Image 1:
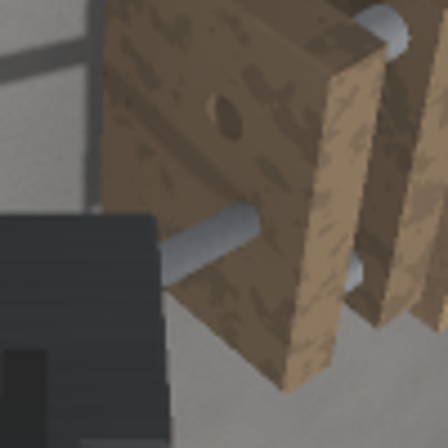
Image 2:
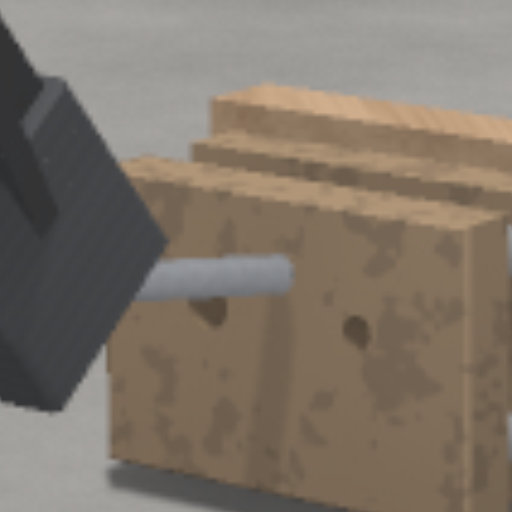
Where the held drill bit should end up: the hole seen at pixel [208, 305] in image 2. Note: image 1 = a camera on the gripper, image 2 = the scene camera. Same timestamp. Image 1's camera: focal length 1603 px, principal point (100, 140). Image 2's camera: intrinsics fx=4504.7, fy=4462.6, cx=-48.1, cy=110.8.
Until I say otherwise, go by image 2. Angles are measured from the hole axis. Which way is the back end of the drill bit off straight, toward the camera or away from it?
Away from the camera, by 11.8°.
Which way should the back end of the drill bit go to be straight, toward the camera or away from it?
Toward the camera, by 11.8°.
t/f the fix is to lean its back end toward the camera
true
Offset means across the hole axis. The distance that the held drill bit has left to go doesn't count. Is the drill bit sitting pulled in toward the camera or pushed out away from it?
Pulled in toward the camera, 10.3 mm.
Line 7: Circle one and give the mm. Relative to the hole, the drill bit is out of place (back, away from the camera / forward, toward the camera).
Forward, toward the camera, 10.3 mm
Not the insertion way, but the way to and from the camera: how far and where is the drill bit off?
10.3 mm too close to the camera
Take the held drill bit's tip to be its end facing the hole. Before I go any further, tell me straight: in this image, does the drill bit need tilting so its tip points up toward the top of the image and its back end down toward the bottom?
Yes
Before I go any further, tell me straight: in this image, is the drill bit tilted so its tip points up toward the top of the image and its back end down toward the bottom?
No
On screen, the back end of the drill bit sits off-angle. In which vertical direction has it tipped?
Up
